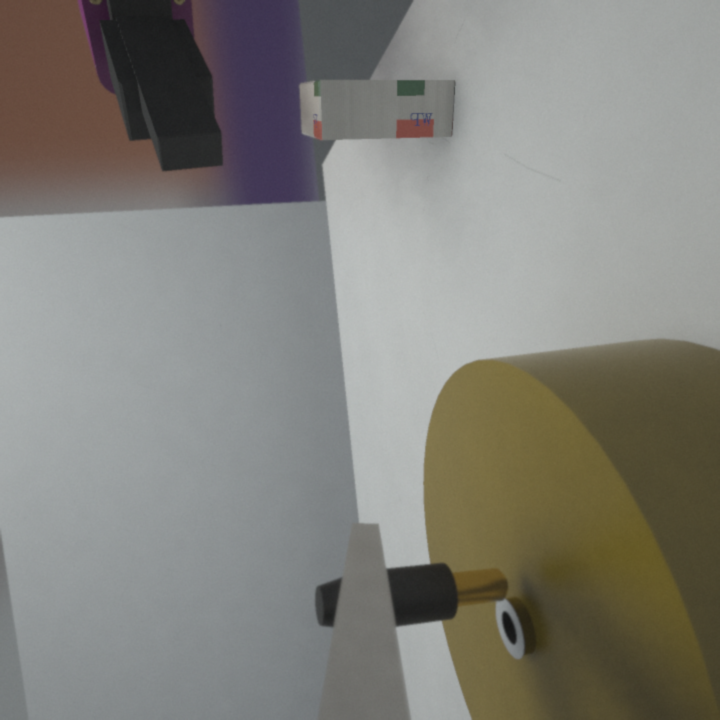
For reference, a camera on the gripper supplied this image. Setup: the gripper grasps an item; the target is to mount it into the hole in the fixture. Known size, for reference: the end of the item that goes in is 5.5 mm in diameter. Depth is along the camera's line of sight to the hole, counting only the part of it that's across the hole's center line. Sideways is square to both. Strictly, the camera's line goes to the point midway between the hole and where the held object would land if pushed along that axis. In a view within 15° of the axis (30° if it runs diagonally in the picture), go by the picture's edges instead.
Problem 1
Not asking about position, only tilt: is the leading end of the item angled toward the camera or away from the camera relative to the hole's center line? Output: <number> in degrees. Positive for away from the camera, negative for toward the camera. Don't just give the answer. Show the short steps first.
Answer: Leading end at x=502, y=583
30 mm back along its center line: x=338, y=603
If it were straight, that would be at x=337, y=620
The difference has a component of 3.1 px toward the camera
At about 0.83 px/mm, that's 3.1 / 0.83 = 3.7 mm
Its back end leans asin(3.7 / 30) = 7° that way, so its leading end points away from the camera
Answer: 7
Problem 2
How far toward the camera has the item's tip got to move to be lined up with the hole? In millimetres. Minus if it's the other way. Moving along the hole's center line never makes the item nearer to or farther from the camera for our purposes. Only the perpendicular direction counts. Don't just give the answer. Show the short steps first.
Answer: Leading end at x=502, y=583, hole at x=509, y=627
Gap along the axis ≈ 1.6 mm
Pushed straight in, it lands at x=510, y=582
Its miss has a component of 14.2 px toward the camera
Scale that way ≈ 2.16 px/mm
Offset = 14.2 / 2.16 = 6.6 mm
Answer: -6.6
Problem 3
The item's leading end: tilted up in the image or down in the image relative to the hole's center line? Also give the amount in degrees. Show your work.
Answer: Leading end at x=502, y=583
30 mm back along its center line: x=338, y=603
If it were straight, that would be at x=337, y=620
The difference has a component of 15.2 px up in the image
At about 6.67 px/mm, that's 15.2 / 6.67 = 2.3 mm
Its back end leans asin(2.3 / 30) = 4° that way, so its leading end points down in the image
Answer: 4 deg down
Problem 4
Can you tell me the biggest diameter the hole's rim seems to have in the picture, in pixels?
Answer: 35
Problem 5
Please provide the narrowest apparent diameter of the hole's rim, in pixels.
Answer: 12
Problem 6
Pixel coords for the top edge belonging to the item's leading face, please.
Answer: x=499, y=572
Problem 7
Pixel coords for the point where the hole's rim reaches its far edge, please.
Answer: x=503, y=628
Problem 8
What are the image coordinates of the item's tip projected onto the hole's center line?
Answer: x=501, y=629
